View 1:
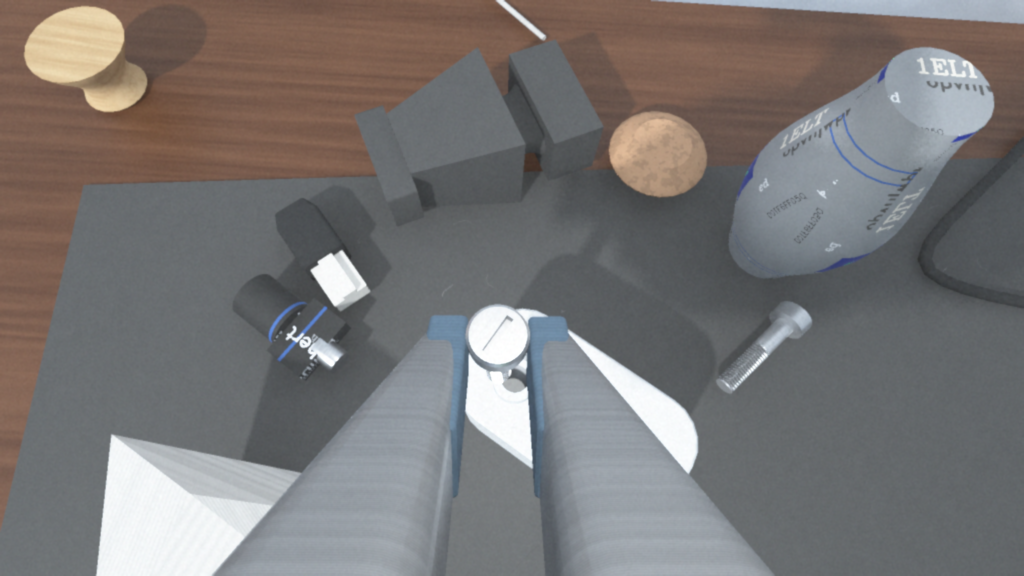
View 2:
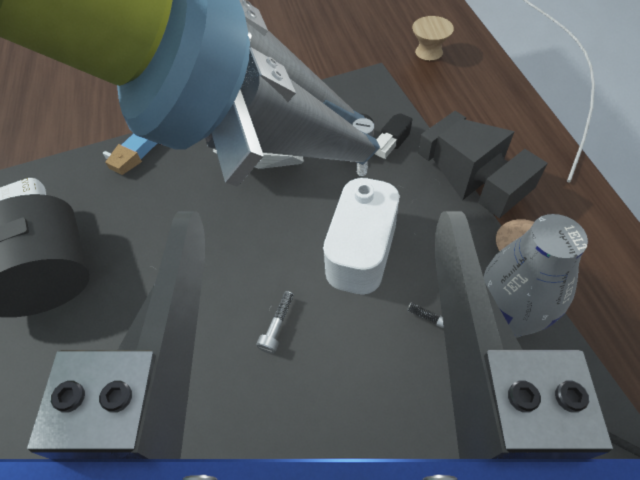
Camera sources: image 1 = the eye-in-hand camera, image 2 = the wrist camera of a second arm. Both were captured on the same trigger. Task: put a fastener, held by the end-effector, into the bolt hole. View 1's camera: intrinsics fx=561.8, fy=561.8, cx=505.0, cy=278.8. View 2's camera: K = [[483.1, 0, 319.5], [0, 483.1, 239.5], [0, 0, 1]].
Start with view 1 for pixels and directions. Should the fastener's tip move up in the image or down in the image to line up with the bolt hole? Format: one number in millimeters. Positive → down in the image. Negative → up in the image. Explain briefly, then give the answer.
Tip at (498,371), bolt hole at (515,378)
Gap along the axis ≈ 10.8 mm
Pushed straight in, it lands at (498,379)
Its miss has a component of 0.7 px down in the image
Scale that way ≈ 3.95 px/mm
Offset = 0.7 / 3.95 = 0.2 mm
=> -0.2

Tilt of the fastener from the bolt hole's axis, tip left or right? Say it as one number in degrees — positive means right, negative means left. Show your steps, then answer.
Tip at (498,371)
30 mm back along its center line: (497,341)
If it were straight, that would be at (498,340)
The difference has a component of 0.8 px left
At about 5.41 px/mm, that's 0.8 / 5.41 = 0.1 mm
Its top leans asin(0.1 / 30) = 0° that way
=> 0
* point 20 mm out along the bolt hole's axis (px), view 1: (517,362)
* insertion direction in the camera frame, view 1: [-0.02, 0.34, 0.94]
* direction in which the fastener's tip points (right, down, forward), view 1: [-0.01, 0.33, 0.94]
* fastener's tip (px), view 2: (361,172)
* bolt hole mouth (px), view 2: (364,189)
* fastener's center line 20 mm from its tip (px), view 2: (362,147)
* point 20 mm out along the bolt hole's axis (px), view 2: (365,166)
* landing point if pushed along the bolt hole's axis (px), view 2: (361,184)

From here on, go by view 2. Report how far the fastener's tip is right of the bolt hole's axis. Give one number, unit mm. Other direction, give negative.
-1.8

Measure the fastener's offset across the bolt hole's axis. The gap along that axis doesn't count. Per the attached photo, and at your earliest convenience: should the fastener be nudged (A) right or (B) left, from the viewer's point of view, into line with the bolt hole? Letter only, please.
A
